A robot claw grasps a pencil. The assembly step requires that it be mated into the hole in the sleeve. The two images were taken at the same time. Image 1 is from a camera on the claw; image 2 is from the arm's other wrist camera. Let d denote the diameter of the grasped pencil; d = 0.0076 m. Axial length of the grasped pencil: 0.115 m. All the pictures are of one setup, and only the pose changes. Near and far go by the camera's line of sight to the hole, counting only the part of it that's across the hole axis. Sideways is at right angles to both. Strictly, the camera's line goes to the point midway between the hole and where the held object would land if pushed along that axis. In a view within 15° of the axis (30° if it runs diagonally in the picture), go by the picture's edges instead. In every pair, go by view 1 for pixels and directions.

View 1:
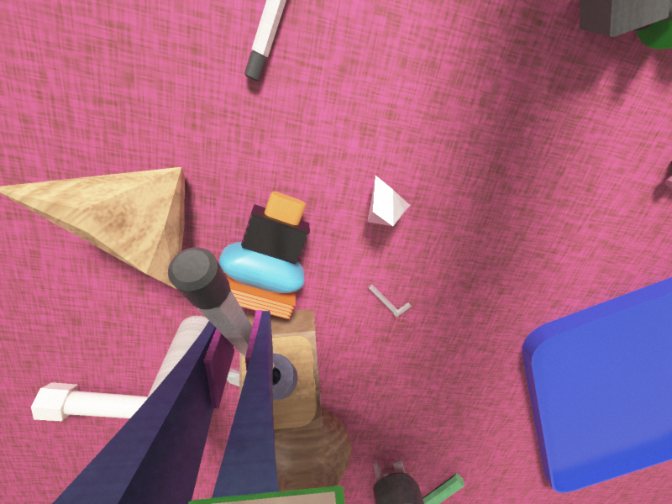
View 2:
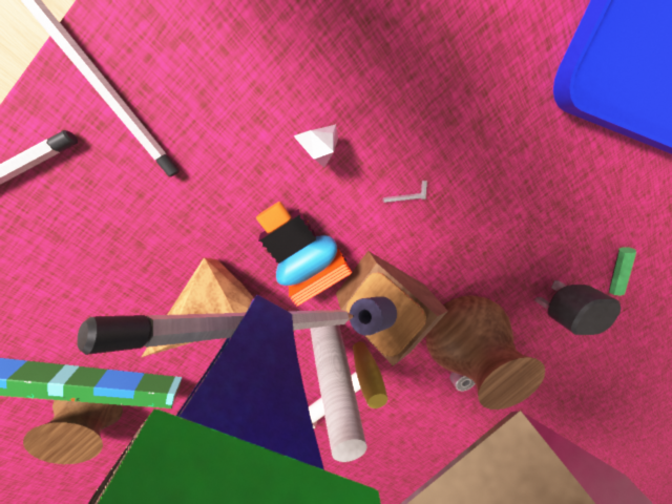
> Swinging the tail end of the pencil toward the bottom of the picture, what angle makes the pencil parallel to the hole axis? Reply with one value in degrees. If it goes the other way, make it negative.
3
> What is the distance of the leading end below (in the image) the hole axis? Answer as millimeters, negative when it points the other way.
-2.1
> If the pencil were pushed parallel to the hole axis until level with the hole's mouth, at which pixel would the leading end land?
[272, 371]

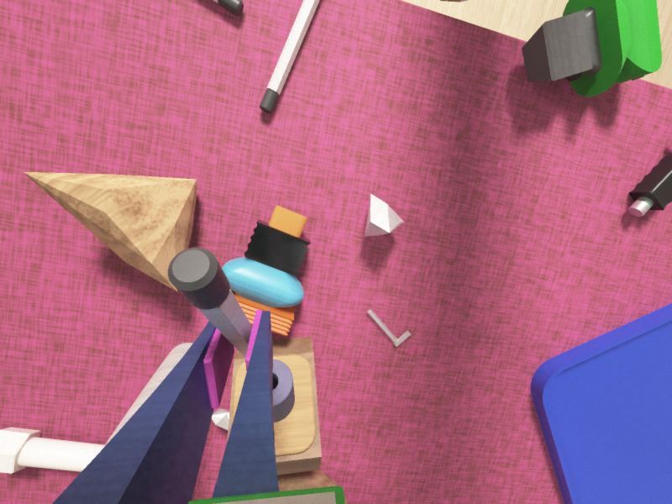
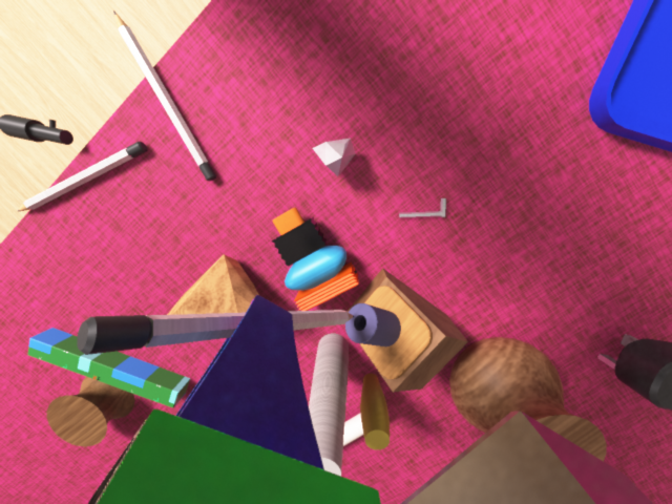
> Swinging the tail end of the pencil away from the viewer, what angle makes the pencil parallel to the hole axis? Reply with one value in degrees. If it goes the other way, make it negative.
13
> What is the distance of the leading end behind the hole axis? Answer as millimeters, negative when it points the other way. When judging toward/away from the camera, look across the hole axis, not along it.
4.7
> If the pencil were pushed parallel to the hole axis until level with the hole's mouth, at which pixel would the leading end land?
[269, 371]

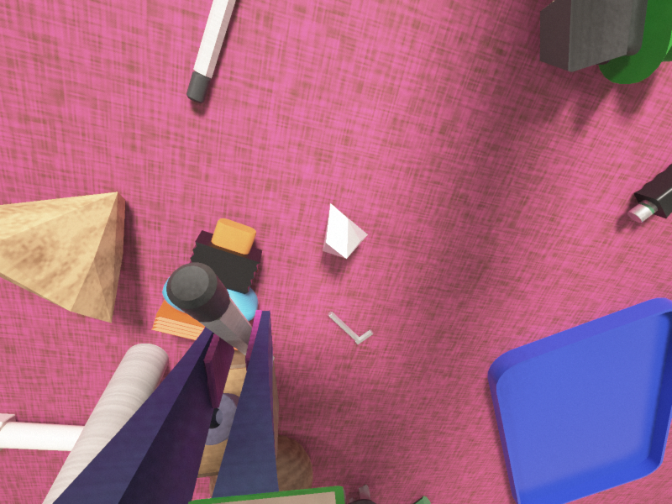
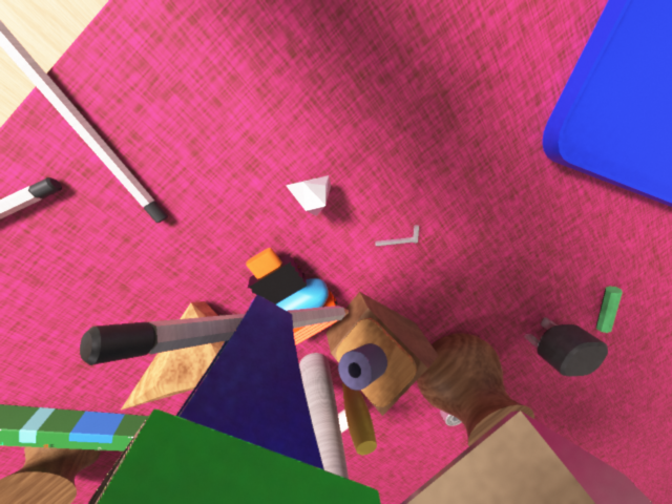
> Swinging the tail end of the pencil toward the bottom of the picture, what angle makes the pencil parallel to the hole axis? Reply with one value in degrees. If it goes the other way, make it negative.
0
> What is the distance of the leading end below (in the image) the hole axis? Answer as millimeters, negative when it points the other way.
-24.0
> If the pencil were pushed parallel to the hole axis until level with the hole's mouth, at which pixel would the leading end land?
[270, 363]

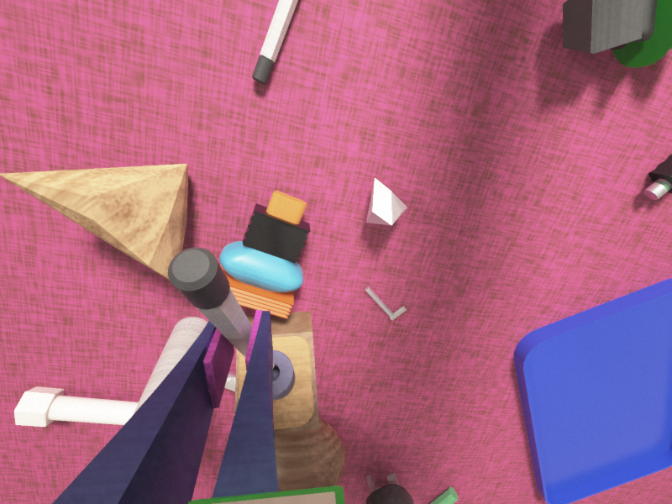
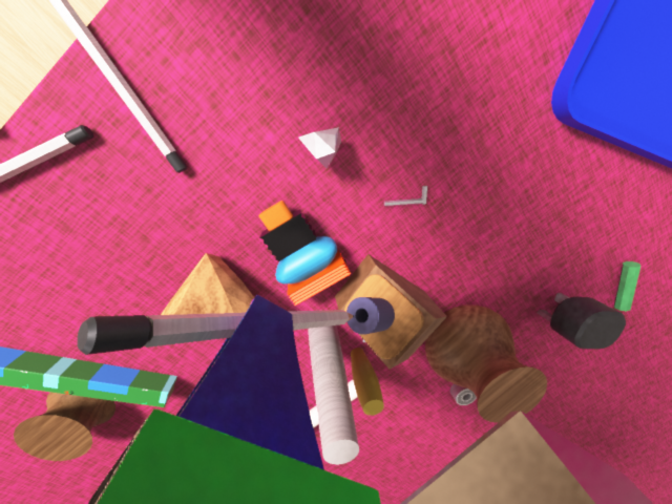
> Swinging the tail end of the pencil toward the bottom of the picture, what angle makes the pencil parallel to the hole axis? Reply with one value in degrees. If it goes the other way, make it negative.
0
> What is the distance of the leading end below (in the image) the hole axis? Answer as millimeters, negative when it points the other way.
0.0
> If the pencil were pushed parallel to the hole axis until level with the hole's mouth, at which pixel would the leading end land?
[270, 372]

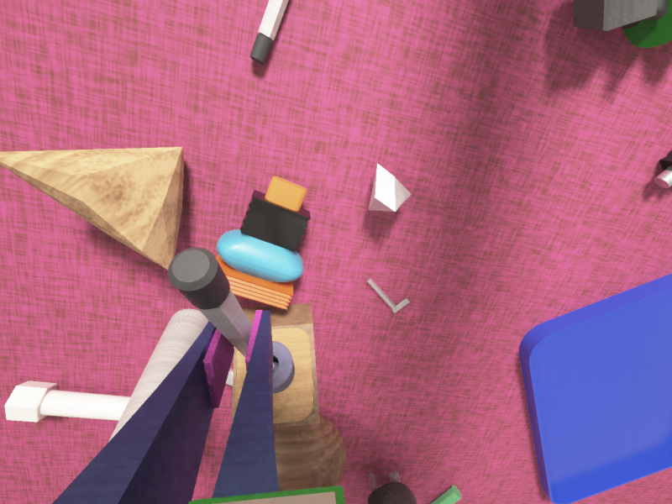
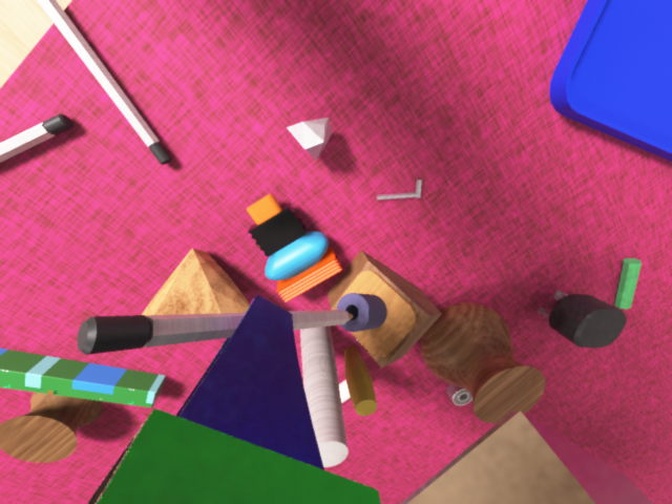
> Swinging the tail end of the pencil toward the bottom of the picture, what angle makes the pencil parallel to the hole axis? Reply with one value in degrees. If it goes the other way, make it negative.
0
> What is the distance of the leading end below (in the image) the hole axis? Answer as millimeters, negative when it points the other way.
2.7
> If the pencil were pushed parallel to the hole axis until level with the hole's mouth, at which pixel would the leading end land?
[269, 370]

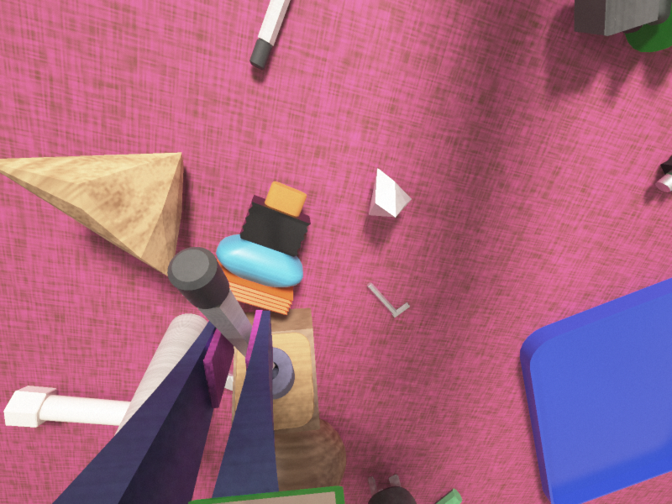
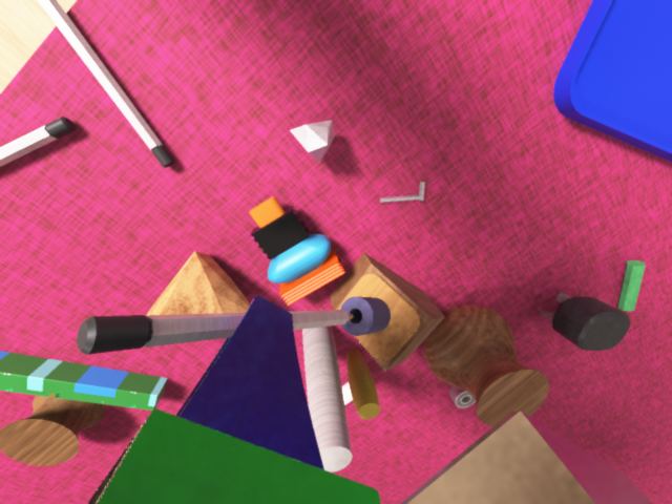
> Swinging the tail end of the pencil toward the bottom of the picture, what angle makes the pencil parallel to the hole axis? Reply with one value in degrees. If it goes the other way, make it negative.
0
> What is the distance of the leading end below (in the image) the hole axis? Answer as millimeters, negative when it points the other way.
0.0
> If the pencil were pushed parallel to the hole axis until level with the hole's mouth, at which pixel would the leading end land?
[269, 370]
